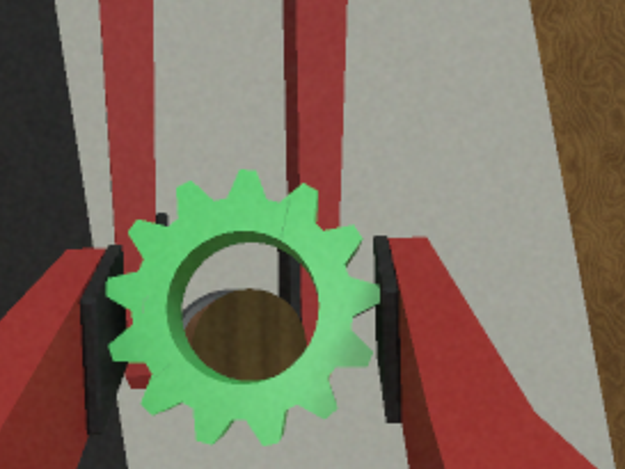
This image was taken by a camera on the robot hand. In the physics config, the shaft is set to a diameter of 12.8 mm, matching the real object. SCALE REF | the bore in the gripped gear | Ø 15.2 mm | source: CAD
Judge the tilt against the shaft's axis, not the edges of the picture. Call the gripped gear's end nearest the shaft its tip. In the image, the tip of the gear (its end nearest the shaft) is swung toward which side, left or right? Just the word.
right
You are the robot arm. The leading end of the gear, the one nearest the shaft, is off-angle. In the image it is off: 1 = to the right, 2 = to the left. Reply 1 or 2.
1
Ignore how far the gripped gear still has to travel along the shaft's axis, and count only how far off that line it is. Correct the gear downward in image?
Yes
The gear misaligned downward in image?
No
